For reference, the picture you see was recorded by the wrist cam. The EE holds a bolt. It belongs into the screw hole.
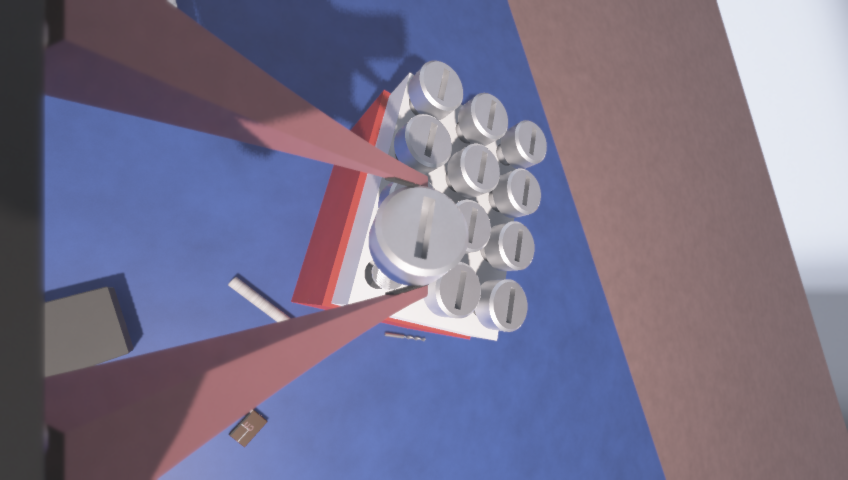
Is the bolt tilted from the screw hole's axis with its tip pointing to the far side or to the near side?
Far side

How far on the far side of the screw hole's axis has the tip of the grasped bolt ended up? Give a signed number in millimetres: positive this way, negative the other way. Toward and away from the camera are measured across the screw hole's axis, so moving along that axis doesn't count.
-13.5

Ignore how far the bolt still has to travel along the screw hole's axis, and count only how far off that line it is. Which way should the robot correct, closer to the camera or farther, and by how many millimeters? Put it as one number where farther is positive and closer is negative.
+13.5 mm

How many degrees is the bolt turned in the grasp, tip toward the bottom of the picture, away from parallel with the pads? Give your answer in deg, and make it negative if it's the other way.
21

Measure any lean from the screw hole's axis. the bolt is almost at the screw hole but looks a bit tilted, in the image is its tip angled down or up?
its tip is angled down.

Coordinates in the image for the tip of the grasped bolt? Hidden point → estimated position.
(388, 273)

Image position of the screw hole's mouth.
(378, 273)

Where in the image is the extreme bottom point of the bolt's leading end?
(391, 288)

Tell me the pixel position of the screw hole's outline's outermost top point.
(377, 258)

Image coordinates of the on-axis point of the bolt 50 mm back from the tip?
(412, 242)

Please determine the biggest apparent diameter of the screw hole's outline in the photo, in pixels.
31 px

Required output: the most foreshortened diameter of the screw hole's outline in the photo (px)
28 px

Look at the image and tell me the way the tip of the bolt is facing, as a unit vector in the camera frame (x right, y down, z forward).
[-0.30, 0.35, 0.89]

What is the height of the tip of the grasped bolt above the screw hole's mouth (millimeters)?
45.3 mm

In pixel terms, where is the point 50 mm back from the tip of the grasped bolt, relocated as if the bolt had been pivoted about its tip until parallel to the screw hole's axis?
(437, 267)

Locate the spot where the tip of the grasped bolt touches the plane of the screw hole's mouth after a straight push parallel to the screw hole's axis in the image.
(360, 276)
